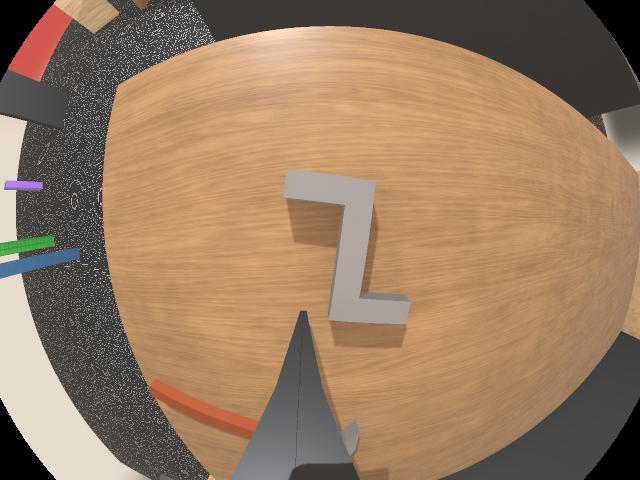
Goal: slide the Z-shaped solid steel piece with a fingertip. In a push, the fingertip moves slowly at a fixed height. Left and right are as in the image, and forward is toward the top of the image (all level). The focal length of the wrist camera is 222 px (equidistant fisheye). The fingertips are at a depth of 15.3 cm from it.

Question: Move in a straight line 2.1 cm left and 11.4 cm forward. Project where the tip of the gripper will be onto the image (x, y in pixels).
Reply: (272, 153)

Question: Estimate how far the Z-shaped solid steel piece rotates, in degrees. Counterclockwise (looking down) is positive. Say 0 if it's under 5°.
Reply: 0
